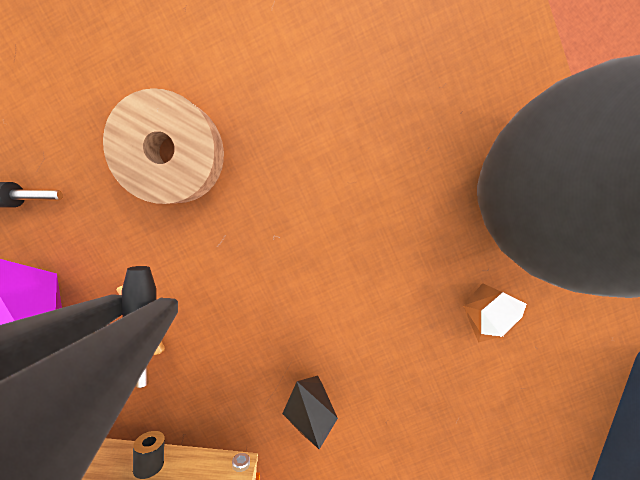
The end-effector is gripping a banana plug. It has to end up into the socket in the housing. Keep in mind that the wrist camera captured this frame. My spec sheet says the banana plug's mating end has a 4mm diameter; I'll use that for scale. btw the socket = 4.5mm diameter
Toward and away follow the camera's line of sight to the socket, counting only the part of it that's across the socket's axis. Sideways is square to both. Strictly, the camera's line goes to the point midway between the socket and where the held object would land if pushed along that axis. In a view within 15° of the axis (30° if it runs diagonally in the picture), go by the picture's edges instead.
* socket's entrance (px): (149, 441)
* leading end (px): (141, 385)
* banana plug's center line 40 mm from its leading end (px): (138, 271)
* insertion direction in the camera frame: [-0.11, 0.98, 0.16]
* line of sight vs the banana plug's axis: 58 degrees
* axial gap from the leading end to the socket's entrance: 24 mm
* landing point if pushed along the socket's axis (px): (140, 445)

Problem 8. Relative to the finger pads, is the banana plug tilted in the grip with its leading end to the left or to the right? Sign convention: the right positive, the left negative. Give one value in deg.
0

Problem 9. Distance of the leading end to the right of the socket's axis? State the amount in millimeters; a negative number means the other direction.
-3

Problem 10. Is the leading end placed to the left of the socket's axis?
yes

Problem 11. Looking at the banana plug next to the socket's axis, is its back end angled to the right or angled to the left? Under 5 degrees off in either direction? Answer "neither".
neither

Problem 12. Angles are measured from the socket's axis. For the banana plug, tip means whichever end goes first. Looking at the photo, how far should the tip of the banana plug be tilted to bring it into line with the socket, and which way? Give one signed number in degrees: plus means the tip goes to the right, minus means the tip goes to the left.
-2°

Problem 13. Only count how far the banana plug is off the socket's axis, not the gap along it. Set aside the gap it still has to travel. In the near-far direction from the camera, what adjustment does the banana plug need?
Move it farther from the camera.
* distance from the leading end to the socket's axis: 3 mm
